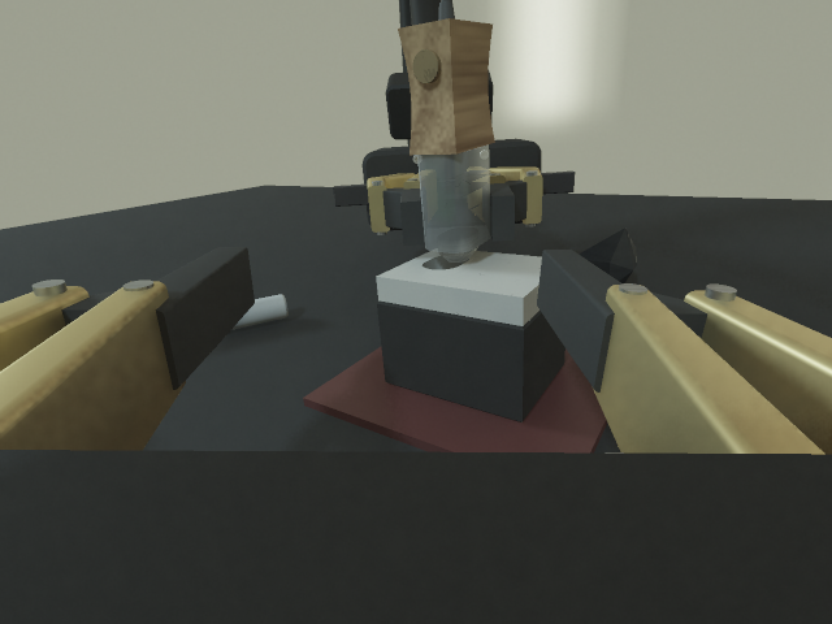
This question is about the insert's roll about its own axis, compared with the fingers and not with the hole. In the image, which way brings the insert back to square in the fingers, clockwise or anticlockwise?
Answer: anticlockwise
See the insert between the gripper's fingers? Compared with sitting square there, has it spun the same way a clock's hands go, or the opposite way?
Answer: It has spun the same way as a clock's hands, by 31°.
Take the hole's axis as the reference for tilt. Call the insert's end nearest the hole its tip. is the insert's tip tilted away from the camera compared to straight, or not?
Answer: yes
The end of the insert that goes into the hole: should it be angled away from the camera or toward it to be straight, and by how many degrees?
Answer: Toward the camera, 3°
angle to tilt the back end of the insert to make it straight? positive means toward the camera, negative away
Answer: -3°
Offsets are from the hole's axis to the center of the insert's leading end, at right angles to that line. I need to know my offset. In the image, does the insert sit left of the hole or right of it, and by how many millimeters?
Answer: Right of it, 4.9 mm
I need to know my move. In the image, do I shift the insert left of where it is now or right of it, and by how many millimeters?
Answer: Left of it, 4.9 mm
